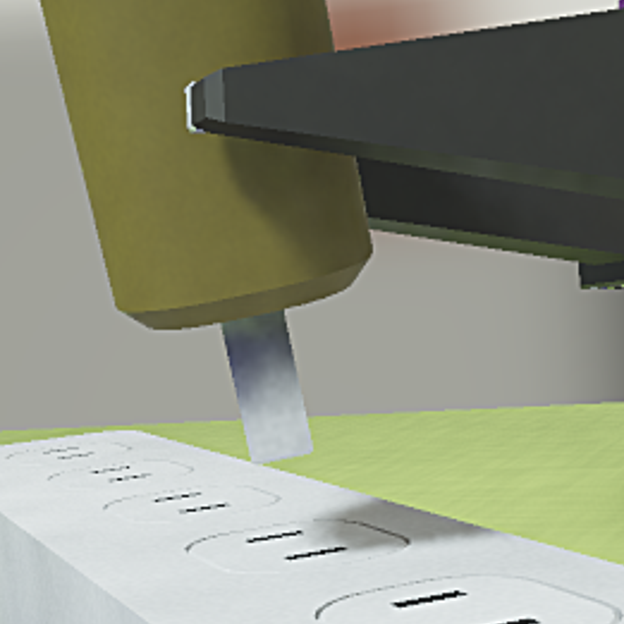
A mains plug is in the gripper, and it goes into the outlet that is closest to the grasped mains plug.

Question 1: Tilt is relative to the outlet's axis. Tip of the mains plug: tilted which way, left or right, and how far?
6° to the right

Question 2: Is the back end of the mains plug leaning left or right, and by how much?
Left, 6°

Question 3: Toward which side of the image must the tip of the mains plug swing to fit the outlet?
Left

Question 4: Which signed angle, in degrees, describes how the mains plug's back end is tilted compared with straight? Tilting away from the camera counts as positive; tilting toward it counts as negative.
-8°

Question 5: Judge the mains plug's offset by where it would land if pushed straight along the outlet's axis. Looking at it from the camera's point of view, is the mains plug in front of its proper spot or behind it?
front

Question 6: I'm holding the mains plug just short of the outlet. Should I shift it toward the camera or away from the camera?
I should shift it away from the camera.
